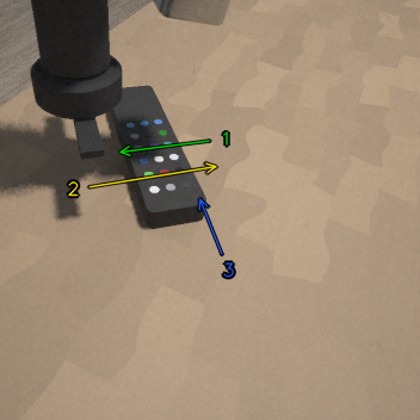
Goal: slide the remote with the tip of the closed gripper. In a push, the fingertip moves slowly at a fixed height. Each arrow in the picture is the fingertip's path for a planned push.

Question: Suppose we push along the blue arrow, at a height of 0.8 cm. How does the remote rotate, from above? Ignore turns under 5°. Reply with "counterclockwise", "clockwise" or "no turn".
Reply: no turn
